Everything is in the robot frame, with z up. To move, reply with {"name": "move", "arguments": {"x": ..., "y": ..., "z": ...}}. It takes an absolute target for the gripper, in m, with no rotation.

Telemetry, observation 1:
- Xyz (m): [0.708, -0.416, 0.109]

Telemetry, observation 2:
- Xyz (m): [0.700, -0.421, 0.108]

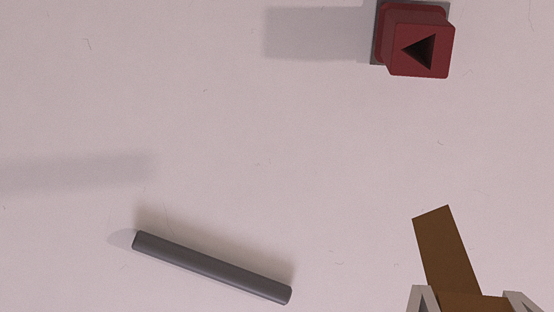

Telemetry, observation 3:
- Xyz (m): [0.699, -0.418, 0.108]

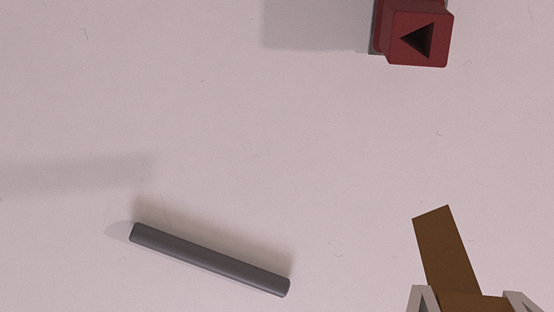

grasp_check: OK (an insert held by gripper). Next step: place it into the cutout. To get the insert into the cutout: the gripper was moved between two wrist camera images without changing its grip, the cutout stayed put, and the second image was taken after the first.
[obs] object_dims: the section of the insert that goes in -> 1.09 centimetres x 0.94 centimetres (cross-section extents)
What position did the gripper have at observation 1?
[0.708, -0.416, 0.109]
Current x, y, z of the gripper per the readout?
[0.699, -0.418, 0.108]
